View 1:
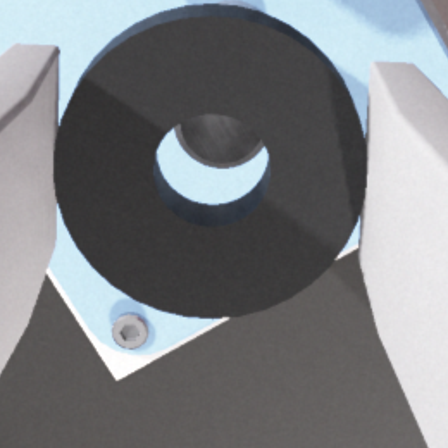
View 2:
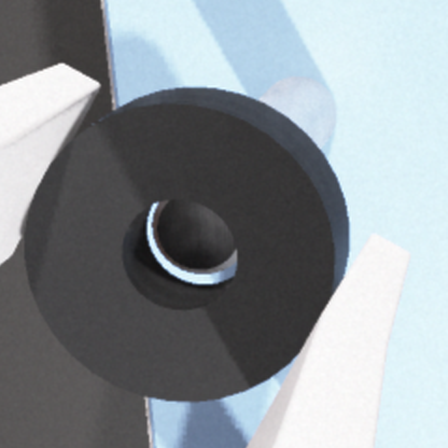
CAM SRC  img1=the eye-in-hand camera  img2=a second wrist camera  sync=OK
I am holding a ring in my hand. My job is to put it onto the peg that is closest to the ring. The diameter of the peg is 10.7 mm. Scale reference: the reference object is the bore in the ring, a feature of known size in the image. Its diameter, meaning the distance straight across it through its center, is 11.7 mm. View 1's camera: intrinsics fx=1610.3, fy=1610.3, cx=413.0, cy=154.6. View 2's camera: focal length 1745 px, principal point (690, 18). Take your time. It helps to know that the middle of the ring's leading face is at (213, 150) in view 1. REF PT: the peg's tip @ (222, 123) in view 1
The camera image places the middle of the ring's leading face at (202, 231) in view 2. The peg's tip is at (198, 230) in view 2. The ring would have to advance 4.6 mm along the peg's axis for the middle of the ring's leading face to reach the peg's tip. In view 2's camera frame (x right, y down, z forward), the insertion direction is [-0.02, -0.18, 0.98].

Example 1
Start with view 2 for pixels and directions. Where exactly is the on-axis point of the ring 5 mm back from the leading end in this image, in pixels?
(189, 245)
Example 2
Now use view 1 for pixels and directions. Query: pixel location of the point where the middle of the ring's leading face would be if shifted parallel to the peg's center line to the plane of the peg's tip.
(214, 140)
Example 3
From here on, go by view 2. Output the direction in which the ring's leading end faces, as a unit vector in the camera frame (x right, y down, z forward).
[0.00, -0.17, 0.99]
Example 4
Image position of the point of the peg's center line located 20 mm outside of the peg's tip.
(145, 292)
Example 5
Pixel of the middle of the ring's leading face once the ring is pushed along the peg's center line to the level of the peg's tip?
(213, 218)
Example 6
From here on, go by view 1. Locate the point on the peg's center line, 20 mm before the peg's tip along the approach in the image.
(216, 169)
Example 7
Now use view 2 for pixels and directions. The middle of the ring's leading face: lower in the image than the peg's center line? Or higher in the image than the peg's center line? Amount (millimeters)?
higher, 1 mm
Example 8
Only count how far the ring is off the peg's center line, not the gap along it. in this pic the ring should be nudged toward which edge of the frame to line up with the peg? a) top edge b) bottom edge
b
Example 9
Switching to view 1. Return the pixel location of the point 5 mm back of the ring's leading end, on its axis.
(212, 162)
